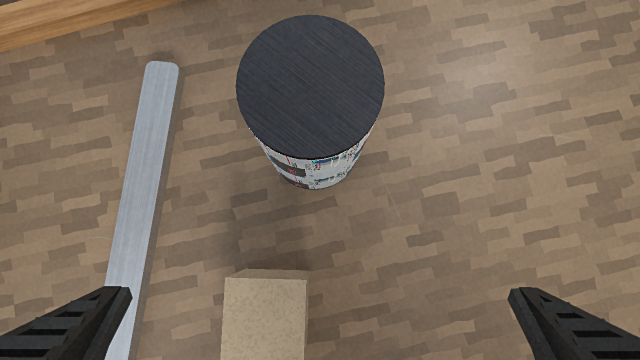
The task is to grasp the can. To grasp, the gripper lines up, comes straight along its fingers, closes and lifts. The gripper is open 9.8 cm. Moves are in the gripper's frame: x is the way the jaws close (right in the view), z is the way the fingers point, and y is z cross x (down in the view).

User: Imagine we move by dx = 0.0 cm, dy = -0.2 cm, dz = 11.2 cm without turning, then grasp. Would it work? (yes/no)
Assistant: yes

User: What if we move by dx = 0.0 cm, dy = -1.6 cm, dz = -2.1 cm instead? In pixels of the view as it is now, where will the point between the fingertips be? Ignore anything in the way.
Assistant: (319, 318)

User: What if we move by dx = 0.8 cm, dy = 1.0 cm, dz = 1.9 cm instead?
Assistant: (346, 268)
